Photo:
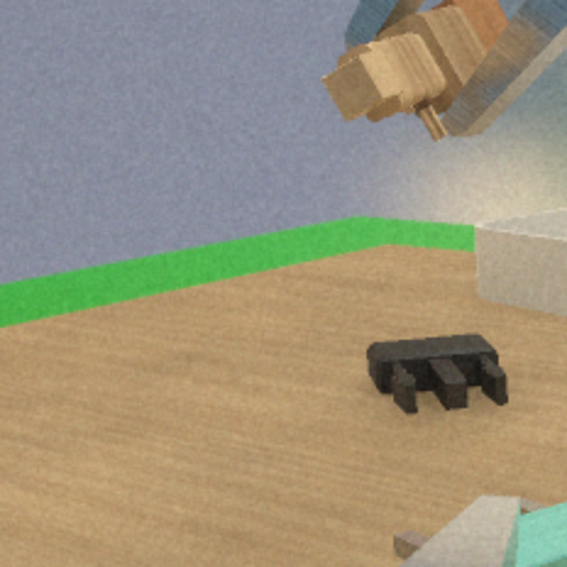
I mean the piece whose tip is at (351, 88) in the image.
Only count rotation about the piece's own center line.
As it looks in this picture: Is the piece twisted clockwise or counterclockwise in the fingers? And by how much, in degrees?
24° clockwise
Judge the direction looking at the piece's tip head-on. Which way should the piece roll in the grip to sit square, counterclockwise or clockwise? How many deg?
24° counterclockwise
